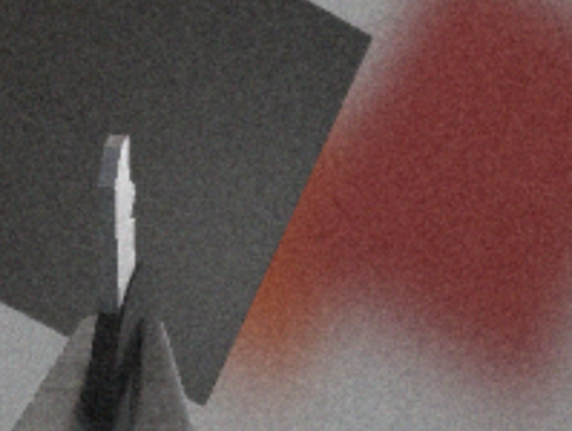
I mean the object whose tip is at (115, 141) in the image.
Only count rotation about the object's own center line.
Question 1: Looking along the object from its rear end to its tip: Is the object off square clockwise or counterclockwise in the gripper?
Counterclockwise
